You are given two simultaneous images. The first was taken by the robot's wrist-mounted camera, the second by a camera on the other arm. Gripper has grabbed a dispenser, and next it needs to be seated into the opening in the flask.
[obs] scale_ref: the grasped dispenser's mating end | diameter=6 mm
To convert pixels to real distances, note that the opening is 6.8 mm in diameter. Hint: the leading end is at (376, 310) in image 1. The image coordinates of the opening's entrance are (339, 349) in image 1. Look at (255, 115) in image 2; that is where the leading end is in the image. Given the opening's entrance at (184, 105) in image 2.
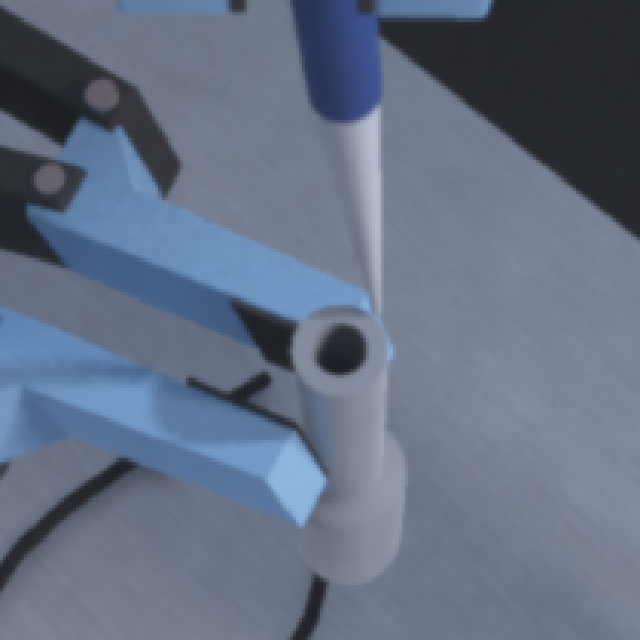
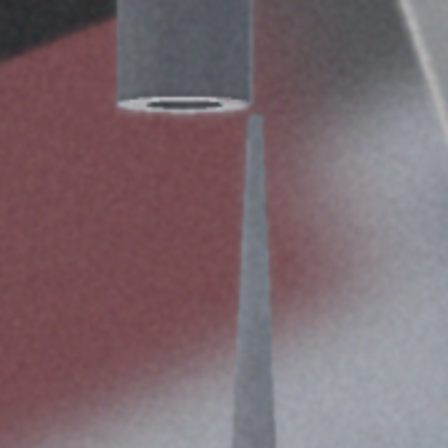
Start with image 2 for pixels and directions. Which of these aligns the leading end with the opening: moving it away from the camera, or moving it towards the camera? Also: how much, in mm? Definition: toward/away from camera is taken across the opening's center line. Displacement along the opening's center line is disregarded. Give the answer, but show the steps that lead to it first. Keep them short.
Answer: Image 2: leading end at (255, 115), opening at (184, 105)
Image 1: leading end at (376, 310), opening at (339, 349)
Let g be the gap along the axis, d the offset away from image 2's camera, and s the offset to the right in image 2
s ≈ 6.1 mm
In image 2 it looks 0.9 mm out along the axis: 0.99 g + 0.12 d = 0.9
In image 1 it looks 4.6 mm across the axis (right is positive): 0.88 d + 0.47 s = 4.6
Solving: g = 0.7 mm, d = 2.0 mm
=> 2.0 mm towards
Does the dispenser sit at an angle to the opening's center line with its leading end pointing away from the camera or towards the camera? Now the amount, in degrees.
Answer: 4° away
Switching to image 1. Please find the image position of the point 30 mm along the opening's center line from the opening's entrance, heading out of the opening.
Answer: (335, 253)
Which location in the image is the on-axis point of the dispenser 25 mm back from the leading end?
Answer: (363, 222)
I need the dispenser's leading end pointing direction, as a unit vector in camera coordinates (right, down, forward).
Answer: [0.08, 0.28, 0.96]
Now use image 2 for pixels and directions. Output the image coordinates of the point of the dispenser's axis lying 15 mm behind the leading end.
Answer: (254, 287)
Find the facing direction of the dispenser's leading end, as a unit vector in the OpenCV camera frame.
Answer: [0.01, -1.00, 0.06]
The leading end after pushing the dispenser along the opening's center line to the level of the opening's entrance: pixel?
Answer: (255, 107)
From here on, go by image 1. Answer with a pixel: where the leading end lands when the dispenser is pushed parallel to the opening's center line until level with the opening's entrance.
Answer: (376, 312)
